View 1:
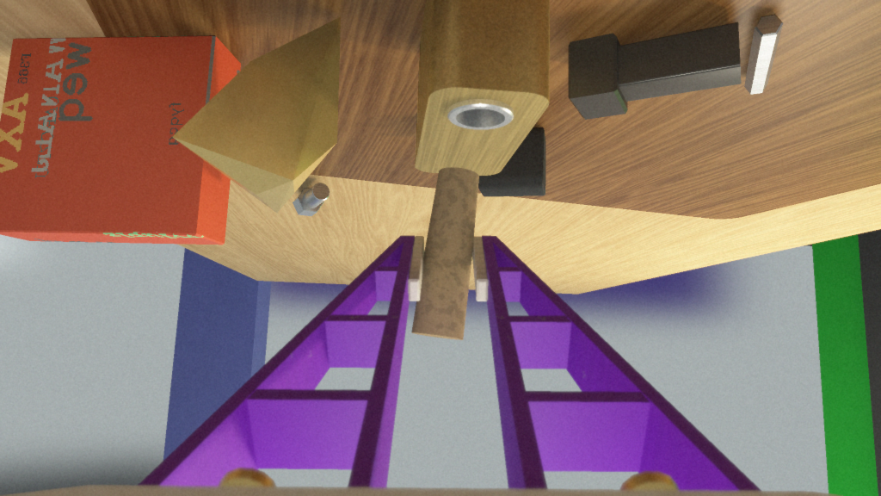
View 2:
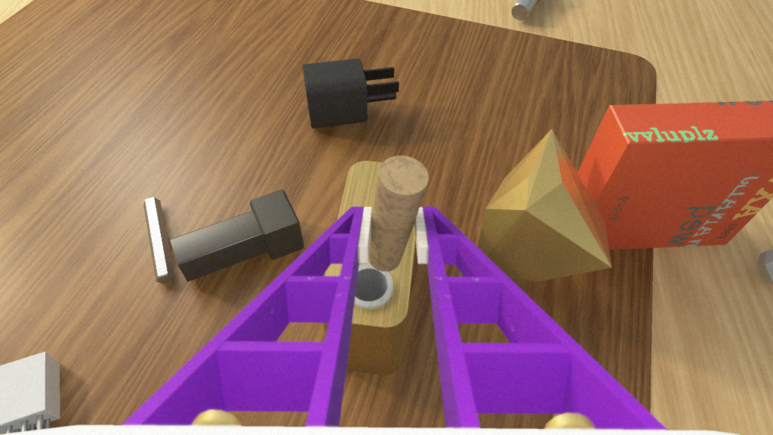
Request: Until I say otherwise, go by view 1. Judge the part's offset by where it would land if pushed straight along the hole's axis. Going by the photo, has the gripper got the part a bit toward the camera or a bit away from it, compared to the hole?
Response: A bit away from the camera, 1.8 mm.
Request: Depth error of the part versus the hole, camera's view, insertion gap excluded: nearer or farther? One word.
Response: farther
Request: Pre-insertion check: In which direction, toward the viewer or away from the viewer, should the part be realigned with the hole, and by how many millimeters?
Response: Toward the viewer, 1.8 mm
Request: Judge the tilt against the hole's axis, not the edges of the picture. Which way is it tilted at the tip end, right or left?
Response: right
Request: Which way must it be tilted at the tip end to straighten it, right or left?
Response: left
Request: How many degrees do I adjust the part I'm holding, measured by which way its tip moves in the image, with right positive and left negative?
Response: -6°
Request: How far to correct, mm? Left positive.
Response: -5.3 mm
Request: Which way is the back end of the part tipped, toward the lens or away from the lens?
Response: Toward the lens
